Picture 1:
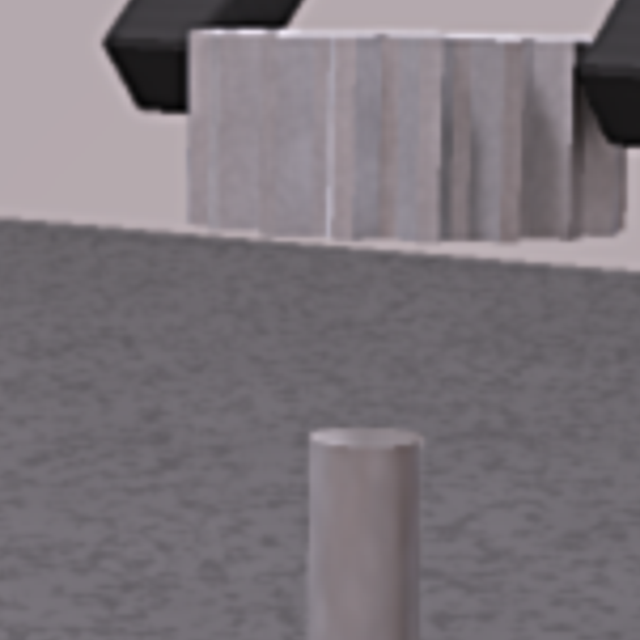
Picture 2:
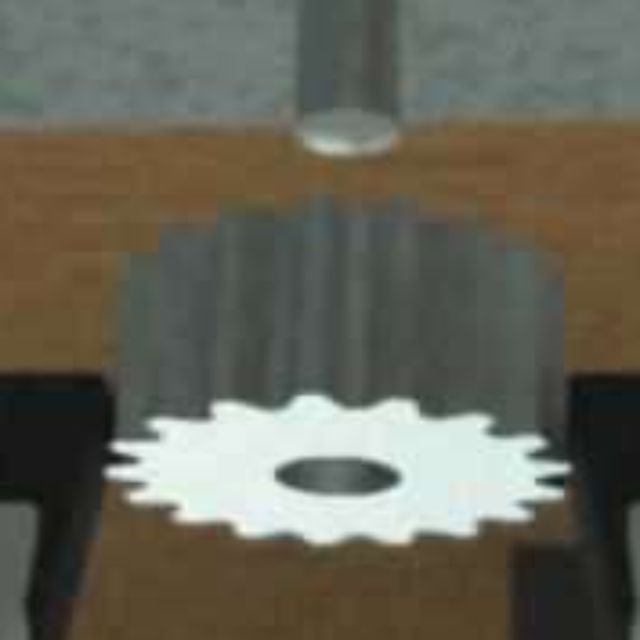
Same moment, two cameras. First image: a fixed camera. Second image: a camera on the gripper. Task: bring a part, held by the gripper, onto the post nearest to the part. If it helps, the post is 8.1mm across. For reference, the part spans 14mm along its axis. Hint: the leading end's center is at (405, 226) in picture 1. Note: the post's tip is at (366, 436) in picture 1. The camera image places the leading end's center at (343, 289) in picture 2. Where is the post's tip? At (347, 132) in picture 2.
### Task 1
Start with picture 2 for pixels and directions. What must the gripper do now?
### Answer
Tilt the part's rear end 2° away from the viewer, pivoting on its leading end. Move the part 5 mm away from the viewer. Then slide it straight on.
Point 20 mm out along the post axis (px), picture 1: (370, 157)
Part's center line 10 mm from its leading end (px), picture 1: (408, 86)
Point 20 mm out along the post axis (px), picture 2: (345, 383)
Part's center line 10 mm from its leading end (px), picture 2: (339, 424)
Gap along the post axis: 15 mm
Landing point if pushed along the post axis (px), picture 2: (345, 104)
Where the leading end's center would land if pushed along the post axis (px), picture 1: (402, 427)
